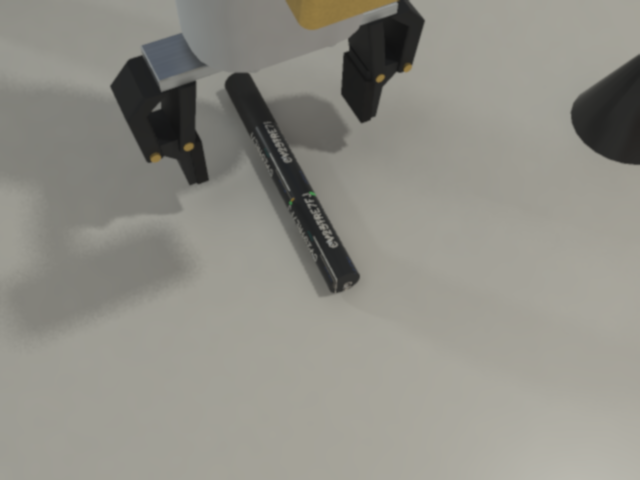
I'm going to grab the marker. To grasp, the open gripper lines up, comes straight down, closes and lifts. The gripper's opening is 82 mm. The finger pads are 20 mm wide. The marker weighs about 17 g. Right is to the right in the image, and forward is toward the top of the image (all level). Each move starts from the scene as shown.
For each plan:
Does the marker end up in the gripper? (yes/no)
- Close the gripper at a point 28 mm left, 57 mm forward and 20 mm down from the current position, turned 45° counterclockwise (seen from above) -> no
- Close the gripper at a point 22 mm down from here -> yes
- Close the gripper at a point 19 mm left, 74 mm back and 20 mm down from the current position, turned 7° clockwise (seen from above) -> no
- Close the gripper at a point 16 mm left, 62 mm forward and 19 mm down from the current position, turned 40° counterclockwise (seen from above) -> no
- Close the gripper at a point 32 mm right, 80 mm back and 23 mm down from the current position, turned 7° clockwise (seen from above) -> yes
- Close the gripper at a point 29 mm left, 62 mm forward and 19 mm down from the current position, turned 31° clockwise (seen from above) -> no
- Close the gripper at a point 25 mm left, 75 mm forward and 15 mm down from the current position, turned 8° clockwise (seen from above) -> no
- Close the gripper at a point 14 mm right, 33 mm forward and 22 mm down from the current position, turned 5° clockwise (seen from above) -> yes
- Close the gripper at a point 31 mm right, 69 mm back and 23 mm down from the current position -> yes
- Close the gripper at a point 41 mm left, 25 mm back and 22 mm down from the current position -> no
